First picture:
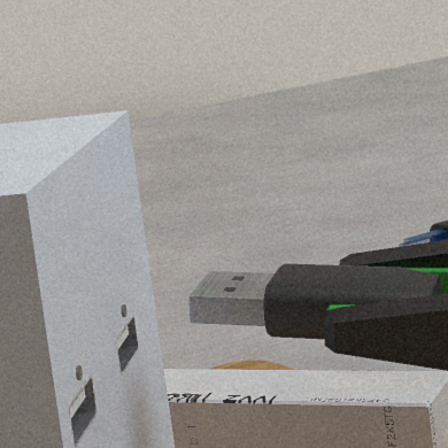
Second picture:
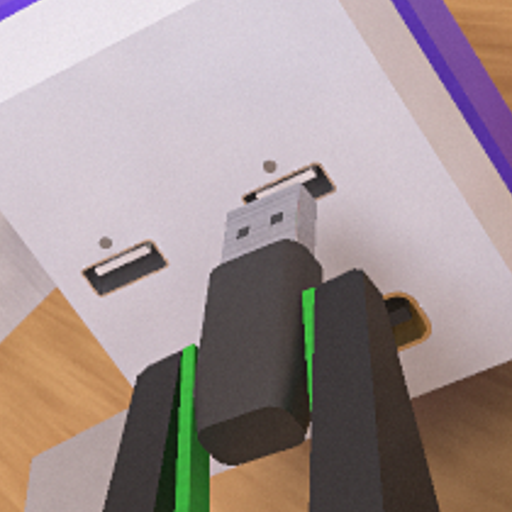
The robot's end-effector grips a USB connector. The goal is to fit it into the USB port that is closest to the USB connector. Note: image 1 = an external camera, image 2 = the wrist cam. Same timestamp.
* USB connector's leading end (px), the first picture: [199, 296]
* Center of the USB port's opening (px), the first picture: [127, 344]
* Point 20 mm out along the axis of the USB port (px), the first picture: [252, 334]
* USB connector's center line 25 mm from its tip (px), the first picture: [358, 302]
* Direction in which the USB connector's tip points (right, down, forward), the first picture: [-0.96, 0.01, 0.29]
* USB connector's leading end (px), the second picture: [271, 207]
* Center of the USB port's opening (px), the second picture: [288, 193]
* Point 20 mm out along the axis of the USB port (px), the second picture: [288, 281]
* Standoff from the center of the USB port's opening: 12.2 mm
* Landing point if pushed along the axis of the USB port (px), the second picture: [273, 157]
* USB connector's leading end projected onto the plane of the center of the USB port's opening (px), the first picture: [123, 302]
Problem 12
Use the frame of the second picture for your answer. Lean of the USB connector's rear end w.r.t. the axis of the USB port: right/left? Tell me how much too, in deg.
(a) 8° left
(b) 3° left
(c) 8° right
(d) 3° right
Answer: b
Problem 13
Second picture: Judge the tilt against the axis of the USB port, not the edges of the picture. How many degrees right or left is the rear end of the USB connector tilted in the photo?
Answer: 3° left.
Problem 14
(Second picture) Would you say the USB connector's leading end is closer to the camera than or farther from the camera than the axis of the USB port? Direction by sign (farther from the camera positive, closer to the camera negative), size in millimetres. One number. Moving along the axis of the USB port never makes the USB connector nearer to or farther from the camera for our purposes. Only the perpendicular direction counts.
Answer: -6.1
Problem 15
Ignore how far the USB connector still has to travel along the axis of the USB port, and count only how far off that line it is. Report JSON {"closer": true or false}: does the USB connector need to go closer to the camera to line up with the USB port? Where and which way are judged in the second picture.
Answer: {"closer": false}
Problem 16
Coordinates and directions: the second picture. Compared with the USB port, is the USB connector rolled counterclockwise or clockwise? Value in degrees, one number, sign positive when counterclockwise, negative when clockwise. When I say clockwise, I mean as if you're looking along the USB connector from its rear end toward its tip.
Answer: 2
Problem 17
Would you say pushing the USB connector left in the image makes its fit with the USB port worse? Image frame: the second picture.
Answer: Yes
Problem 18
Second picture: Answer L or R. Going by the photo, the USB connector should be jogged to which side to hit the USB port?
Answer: R
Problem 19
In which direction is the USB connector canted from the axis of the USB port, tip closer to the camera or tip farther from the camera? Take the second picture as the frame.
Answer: Closer
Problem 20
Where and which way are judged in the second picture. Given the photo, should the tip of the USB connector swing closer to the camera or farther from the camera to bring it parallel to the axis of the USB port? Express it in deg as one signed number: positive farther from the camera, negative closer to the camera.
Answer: 8
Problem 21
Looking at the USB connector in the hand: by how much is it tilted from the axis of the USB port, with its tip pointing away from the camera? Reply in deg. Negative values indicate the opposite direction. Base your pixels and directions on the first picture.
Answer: 4
